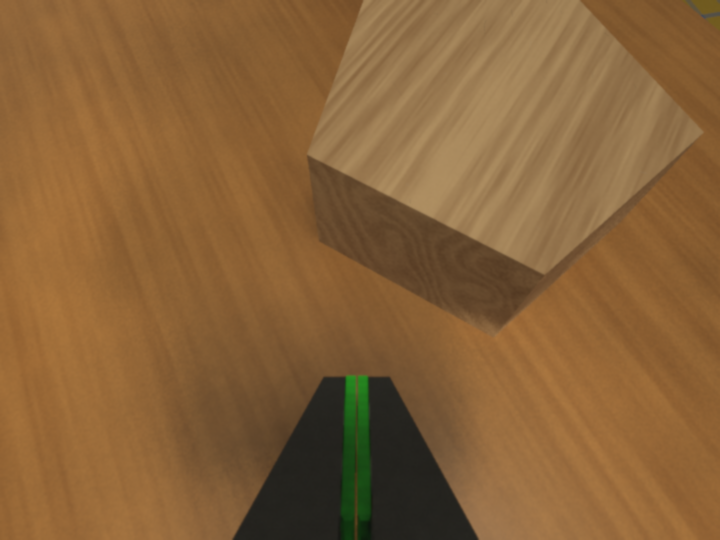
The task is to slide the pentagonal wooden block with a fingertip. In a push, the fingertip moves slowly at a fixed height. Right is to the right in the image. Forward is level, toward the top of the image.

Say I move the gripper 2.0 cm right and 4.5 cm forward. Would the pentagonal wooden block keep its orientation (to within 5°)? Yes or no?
Yes
